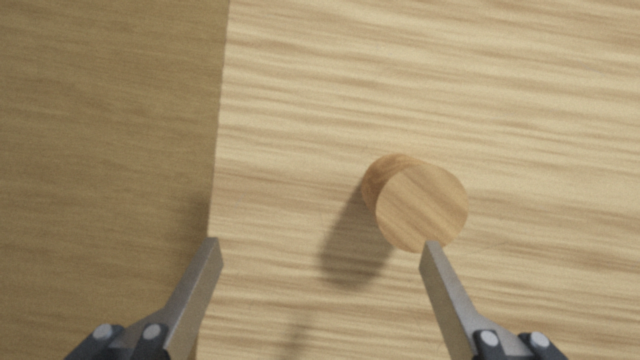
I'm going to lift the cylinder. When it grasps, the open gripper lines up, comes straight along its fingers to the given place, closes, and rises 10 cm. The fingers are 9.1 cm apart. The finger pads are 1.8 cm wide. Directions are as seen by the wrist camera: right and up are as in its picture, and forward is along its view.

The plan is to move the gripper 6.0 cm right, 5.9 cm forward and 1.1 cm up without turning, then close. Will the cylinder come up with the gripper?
Yes

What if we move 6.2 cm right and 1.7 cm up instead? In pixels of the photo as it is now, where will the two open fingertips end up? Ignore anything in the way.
(356, 214) and (557, 218)

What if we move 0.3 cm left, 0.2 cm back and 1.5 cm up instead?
(213, 220) and (416, 223)

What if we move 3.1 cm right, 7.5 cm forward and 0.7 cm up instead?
(300, 216) and (429, 218)

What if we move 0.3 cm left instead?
(214, 251) and (414, 255)

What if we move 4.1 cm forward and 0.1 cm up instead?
(244, 233) and (397, 235)

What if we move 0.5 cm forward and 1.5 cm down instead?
(224, 280) and (417, 284)

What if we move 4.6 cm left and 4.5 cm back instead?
(21, 287) and (319, 292)
